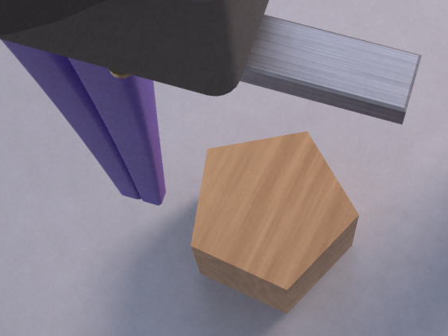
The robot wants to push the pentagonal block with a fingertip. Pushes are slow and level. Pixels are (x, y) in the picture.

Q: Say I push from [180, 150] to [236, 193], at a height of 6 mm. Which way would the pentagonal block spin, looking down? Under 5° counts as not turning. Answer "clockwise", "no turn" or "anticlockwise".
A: no turn
